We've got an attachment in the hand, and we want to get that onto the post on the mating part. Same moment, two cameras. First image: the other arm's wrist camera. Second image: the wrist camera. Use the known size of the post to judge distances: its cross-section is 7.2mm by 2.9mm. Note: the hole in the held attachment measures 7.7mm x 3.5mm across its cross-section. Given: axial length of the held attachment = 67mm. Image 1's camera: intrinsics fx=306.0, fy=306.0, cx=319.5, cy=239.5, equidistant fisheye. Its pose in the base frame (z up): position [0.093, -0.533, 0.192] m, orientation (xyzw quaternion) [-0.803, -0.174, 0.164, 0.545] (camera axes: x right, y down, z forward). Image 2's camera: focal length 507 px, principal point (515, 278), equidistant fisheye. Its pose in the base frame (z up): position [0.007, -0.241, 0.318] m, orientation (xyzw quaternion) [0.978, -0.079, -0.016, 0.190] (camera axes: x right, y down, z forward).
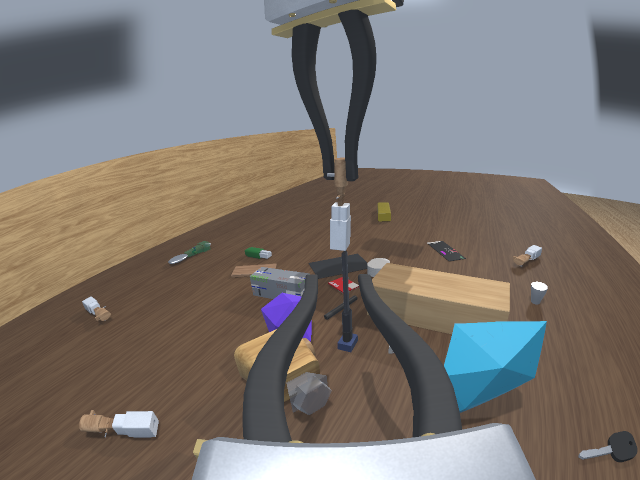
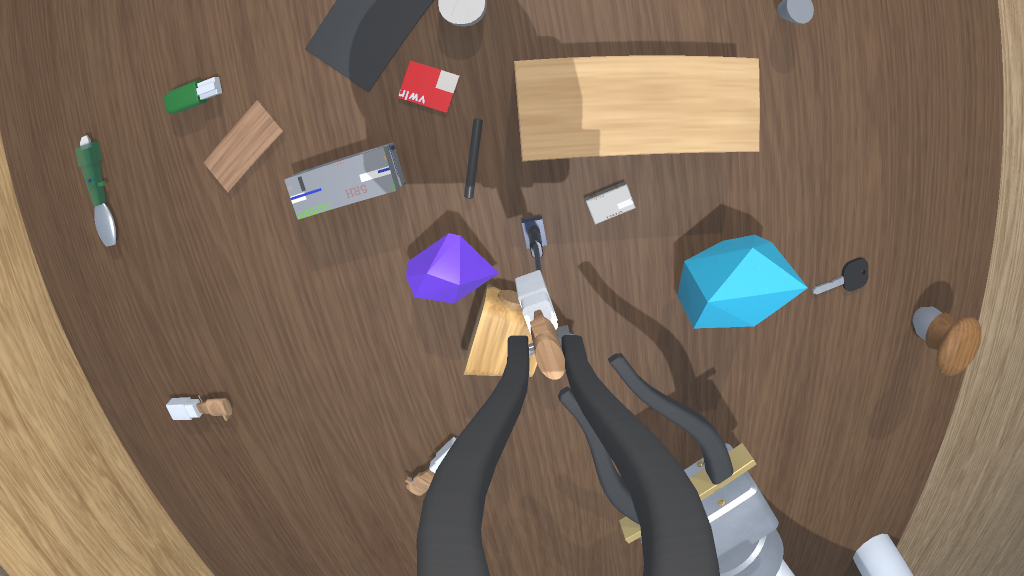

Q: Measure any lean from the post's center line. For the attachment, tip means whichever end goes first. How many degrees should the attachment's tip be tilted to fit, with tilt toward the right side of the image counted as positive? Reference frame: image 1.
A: 4°
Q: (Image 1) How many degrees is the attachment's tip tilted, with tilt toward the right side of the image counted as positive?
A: -4°
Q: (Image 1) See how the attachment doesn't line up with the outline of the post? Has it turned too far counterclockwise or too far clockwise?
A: counterclockwise
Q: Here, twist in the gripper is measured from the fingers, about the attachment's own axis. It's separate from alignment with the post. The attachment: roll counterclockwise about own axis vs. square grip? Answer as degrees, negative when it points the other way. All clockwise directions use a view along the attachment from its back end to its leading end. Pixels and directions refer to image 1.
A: 20
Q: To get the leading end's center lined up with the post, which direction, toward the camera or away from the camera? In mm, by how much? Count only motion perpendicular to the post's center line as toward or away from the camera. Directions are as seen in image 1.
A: 3 mm toward
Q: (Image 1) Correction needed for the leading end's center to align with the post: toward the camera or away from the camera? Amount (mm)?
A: 3 mm toward
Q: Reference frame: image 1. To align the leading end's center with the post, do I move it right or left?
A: Right
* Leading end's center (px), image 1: (340, 246)
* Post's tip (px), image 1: (344, 252)
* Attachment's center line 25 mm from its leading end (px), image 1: (340, 215)
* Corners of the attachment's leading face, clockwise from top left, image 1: (335, 241), (350, 243), (345, 251), (329, 249)
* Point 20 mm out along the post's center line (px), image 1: (343, 227)
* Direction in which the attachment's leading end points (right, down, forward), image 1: [0.00, 0.94, 0.35]
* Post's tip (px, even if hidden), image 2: (541, 287)
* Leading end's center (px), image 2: (533, 289)
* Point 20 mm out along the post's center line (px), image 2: (543, 305)
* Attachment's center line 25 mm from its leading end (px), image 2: (538, 311)
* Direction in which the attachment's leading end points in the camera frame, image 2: [-0.06, -0.33, 0.94]
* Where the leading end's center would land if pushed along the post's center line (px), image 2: (532, 286)
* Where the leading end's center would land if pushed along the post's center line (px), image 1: (340, 251)
